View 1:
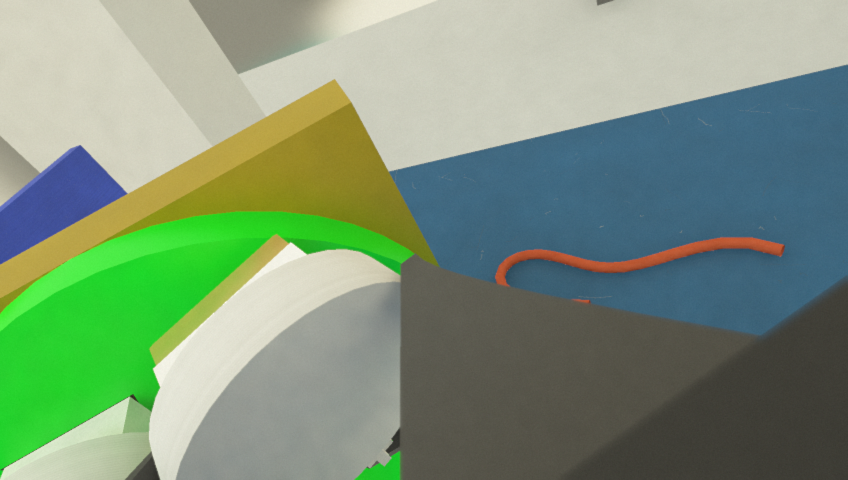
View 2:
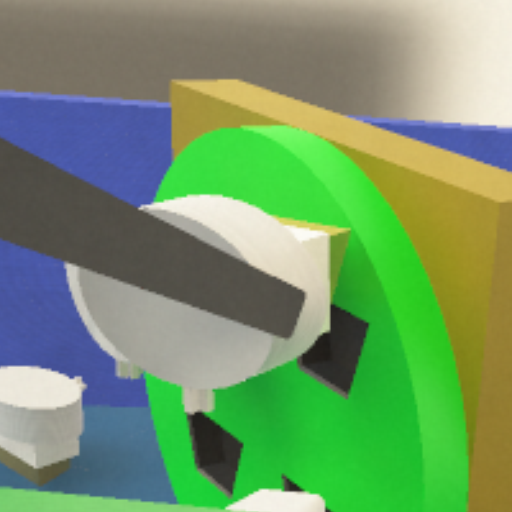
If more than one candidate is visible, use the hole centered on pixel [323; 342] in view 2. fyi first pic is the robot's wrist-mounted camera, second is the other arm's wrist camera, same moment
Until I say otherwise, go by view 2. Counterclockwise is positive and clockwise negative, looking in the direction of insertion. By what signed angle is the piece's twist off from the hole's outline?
+4°
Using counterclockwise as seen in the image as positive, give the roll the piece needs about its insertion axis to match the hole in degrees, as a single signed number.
-4
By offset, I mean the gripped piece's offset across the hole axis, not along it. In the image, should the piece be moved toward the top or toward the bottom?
Bottom
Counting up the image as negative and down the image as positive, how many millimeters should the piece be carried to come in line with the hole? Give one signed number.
+21.7 mm
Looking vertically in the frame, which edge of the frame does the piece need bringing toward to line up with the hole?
The bottom edge
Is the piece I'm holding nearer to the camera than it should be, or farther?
It's nearer than it should be.
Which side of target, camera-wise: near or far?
Near.
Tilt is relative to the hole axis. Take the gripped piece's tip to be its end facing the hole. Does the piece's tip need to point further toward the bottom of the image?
Yes
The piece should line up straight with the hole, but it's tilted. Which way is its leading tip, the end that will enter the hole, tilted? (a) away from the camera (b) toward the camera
a
